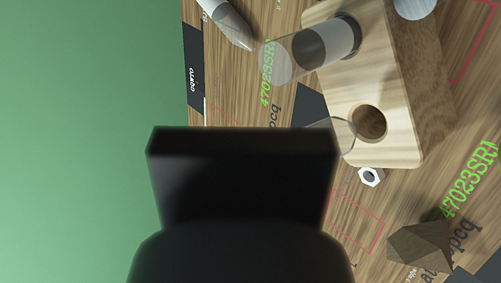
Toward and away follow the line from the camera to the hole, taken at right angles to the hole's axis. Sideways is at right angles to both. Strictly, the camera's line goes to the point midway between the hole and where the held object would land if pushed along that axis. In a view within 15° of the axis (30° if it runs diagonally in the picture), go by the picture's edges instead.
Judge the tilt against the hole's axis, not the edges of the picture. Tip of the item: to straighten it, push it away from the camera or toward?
Toward

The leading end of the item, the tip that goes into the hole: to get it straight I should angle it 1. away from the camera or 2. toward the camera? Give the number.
2

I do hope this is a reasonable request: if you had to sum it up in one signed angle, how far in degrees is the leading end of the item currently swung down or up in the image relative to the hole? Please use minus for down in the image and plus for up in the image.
-5°

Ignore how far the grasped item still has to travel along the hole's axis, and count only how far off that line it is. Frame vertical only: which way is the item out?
Toward the top

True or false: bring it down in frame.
True

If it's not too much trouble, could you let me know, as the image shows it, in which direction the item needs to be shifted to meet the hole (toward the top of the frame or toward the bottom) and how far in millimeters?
Toward the bottom of the frame, 2 mm

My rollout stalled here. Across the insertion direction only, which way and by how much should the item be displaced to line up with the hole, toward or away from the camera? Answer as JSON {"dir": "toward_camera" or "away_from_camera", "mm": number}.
{"dir": "away_from_camera", "mm": 4}
